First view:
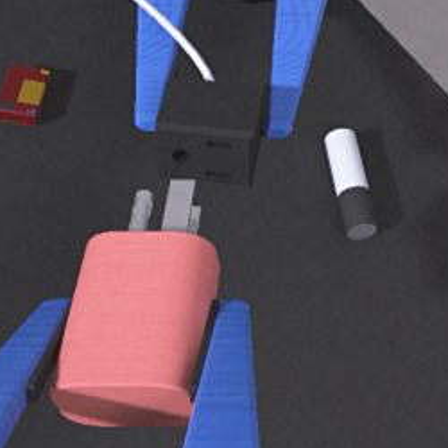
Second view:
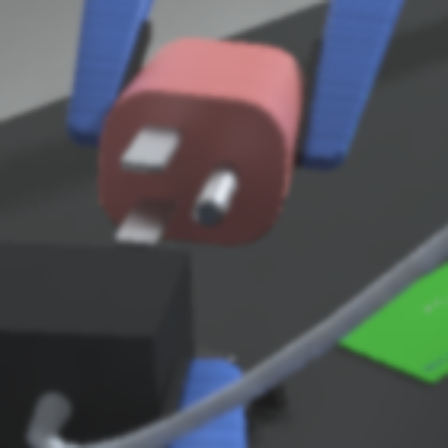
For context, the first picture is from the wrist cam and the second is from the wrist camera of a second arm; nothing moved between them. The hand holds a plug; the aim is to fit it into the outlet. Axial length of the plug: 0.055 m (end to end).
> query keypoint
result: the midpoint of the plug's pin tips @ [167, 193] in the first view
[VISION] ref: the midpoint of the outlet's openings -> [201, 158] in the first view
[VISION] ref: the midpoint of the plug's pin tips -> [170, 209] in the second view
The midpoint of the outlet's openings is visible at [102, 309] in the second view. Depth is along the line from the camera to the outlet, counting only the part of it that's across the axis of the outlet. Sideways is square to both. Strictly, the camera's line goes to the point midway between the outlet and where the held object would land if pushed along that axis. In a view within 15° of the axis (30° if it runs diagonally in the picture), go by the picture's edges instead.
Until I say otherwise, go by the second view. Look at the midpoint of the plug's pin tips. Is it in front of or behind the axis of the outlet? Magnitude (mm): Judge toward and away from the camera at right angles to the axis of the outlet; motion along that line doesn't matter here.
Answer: in front, 7 mm
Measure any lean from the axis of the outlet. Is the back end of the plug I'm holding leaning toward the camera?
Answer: No.
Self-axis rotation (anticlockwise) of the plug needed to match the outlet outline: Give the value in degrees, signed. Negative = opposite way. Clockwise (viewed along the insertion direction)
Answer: -5
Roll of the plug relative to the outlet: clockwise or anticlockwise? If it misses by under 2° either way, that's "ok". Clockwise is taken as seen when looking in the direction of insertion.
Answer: anticlockwise
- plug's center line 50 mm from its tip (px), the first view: [131, 383]
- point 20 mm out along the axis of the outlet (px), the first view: [187, 210]
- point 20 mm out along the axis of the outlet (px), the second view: [139, 236]
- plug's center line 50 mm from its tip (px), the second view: [220, 114]
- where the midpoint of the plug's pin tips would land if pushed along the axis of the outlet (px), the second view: [138, 278]
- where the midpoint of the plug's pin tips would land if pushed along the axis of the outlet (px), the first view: [182, 143]
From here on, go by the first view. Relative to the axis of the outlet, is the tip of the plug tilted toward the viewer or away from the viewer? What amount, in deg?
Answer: toward, 8°
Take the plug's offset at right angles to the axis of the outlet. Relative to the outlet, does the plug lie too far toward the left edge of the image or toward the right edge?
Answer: It lies too far toward the left edge.
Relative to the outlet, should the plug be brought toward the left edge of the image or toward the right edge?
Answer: It should be brought toward the right edge.
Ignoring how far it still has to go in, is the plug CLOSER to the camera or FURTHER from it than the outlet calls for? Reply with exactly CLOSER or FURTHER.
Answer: CLOSER
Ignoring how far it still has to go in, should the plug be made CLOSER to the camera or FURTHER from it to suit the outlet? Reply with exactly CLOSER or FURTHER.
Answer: FURTHER
